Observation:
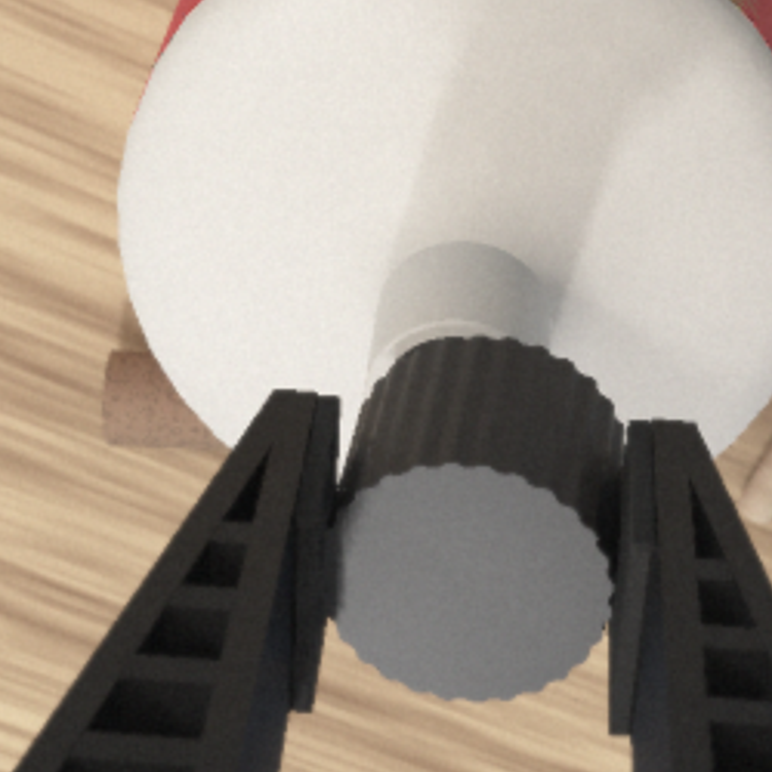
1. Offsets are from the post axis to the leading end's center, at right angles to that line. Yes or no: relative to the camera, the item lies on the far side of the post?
No
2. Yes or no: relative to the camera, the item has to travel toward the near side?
No
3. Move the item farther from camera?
Yes
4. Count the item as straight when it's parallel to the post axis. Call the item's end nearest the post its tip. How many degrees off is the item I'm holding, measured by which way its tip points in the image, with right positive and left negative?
4°
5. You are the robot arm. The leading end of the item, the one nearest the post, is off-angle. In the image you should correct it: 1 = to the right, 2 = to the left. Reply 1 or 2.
2
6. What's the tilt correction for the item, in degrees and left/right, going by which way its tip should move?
4° left
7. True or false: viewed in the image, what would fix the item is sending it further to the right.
False
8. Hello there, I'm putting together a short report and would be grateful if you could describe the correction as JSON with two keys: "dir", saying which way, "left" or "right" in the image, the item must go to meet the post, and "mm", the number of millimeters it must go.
{"dir": "left", "mm": 3}
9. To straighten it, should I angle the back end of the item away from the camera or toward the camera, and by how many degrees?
Toward the camera, 2 degrees
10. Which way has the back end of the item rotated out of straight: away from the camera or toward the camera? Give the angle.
Away from the camera, 2°
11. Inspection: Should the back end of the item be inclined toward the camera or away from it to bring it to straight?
The back end should be inclined 2° toward the camera.
